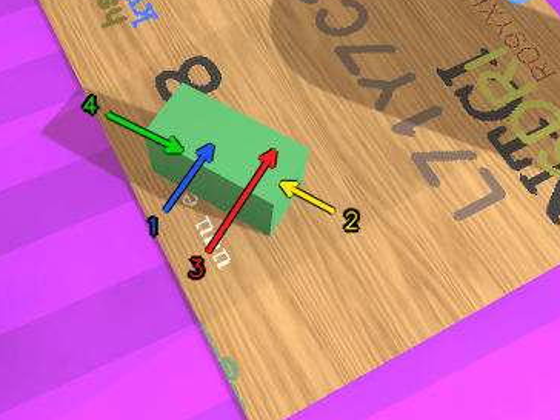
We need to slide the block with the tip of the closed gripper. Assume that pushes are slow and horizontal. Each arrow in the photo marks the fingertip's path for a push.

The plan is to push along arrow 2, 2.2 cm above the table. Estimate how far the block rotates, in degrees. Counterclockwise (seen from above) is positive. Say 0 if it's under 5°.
0
